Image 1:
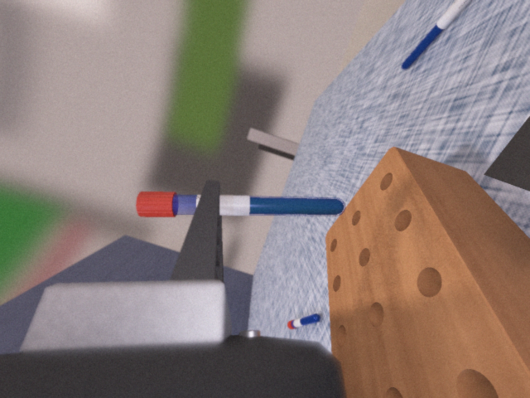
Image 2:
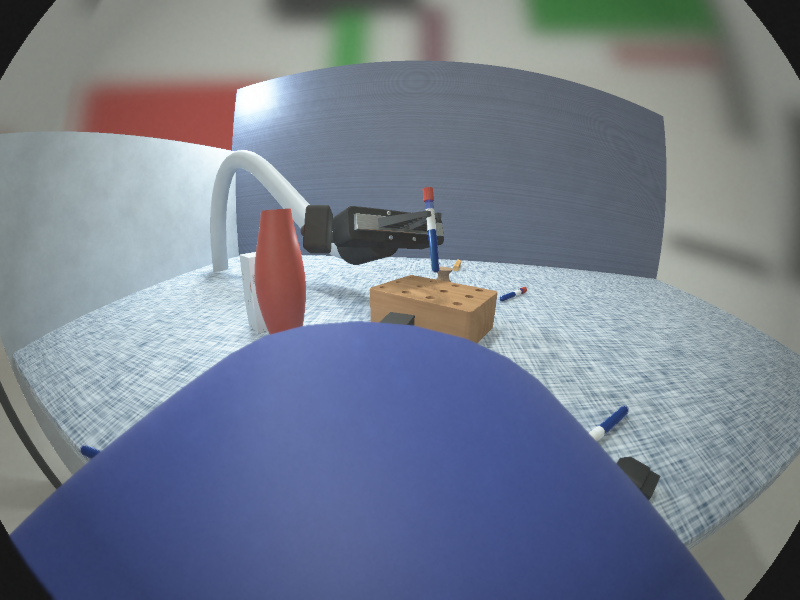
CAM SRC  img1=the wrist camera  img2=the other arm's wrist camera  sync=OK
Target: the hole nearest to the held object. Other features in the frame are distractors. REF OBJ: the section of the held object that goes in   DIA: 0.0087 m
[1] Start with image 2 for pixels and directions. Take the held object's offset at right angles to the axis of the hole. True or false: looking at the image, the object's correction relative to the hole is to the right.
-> False
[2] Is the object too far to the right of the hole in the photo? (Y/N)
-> Y
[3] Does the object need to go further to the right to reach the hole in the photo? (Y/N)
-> N
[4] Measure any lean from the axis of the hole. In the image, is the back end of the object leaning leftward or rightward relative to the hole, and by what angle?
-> Leftward, 8°
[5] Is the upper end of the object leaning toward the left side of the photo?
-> Yes
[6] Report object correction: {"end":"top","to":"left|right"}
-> {"end":"top","to":"right"}
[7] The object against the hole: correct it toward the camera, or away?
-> toward the camera
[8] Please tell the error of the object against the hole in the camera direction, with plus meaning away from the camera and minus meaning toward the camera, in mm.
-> +3.0 mm
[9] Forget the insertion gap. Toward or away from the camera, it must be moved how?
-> Toward the camera
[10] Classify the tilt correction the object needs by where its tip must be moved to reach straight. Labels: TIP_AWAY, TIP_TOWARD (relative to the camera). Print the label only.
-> TIP_AWAY
